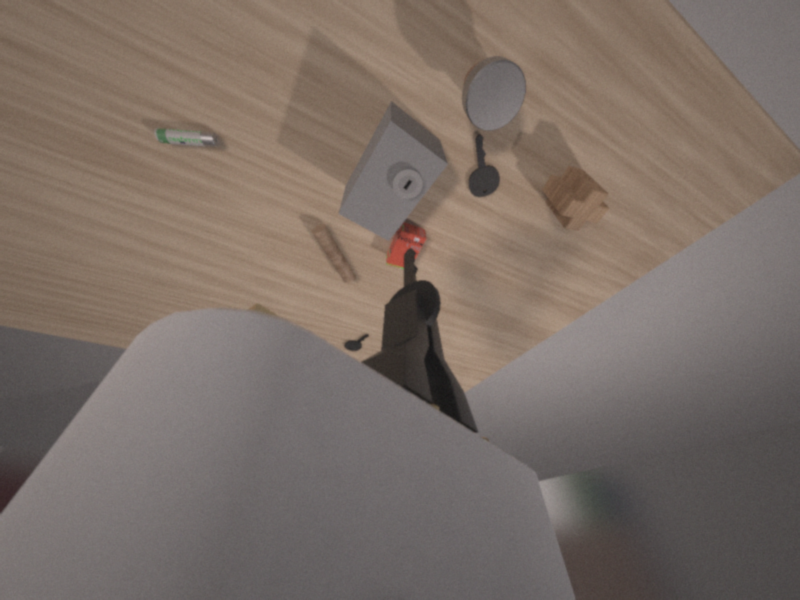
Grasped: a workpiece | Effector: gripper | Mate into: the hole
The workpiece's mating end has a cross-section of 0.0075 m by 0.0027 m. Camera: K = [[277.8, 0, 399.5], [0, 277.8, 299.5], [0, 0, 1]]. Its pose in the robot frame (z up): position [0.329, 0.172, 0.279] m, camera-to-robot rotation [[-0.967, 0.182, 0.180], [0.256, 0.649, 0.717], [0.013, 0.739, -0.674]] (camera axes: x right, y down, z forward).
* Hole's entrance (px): (407, 184)
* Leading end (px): (410, 250)
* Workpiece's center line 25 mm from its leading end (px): (411, 282)
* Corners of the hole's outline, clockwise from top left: (409, 179), (412, 181), (406, 190), (402, 187)
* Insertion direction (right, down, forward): [-0.01, -0.74, 0.67]
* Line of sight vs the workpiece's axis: 39°
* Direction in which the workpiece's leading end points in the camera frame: [0.01, -0.76, 0.65]
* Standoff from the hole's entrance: 77 mm
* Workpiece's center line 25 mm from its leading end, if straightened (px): (412, 281)
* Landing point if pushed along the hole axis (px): (406, 185)
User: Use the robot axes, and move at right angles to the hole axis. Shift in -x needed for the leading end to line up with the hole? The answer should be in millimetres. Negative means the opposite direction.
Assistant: +1
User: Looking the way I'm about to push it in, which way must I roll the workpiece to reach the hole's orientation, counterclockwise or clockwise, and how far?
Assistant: Counterclockwise, 21°.
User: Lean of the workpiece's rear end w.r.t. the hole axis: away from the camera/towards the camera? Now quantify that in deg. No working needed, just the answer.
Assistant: Away, 2°
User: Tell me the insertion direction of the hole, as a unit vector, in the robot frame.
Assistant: [0.00, 0.00, -1.00]
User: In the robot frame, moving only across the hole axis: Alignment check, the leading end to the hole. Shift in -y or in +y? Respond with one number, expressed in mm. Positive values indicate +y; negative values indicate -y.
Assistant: 0
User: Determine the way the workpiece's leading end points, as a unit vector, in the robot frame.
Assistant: [-0.03, -0.02, -1.00]
